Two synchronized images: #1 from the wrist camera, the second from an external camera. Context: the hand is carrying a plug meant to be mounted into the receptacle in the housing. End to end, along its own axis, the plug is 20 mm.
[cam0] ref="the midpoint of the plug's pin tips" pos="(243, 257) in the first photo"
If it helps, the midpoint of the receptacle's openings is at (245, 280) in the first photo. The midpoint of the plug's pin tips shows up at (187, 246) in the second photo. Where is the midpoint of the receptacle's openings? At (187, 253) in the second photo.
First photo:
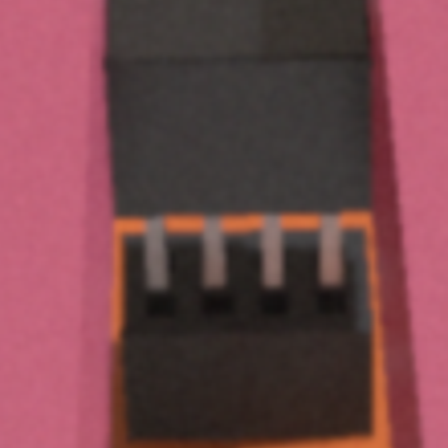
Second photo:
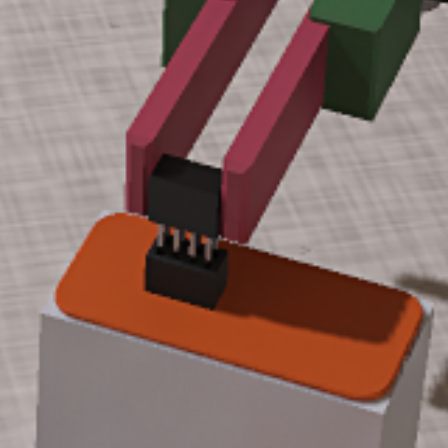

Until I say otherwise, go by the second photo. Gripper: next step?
It's lined up and straight, so slide it straight in.
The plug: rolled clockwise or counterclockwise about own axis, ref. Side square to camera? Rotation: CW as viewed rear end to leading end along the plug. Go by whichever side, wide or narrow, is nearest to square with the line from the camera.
clockwise
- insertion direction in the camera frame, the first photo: [0.05, 0.80, 0.60]
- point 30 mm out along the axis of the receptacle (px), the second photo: (191, 145)
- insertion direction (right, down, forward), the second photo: [0.01, 0.77, 0.64]
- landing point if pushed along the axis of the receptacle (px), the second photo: (187, 253)
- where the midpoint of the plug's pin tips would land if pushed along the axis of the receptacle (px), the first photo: (244, 280)
